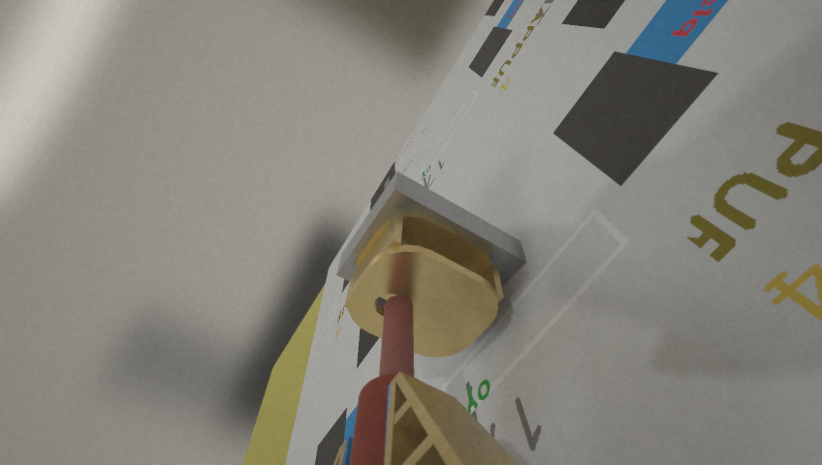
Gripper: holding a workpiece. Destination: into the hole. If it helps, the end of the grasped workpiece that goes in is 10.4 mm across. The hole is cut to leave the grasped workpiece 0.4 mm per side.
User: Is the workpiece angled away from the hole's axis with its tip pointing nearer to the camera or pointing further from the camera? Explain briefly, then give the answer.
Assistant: Tip at (398, 307)
30 mm back along its center line: (397, 363)
If it were straight, that would be at (393, 374)
The difference has a component of 10.4 px nearer to the camera
At about 2.11 px/mm, that's 10.4 / 2.11 = 4.9 mm
Its tail end leans asin(4.9 / 30) = 9° that way, so its tip points further from the camera
Final answer: further
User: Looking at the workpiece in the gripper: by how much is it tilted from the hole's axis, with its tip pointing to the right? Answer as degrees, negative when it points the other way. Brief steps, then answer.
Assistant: Tip at (398, 307)
30 mm back along its center line: (397, 363)
If it were straight, that would be at (393, 374)
The difference has a component of 2.2 px to the right
At about 3.24 px/mm, that's 2.2 / 3.24 = 0.7 mm
Its tail end leans asin(0.7 / 30) = 1° that way, so its tip points to the left
Final answer: -1
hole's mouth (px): (390, 306)
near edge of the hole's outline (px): (391, 294)
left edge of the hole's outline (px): (375, 304)
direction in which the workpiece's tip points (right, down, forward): [0.00, -0.42, 0.91]
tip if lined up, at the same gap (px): (390, 307)
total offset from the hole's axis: 3.2 mm
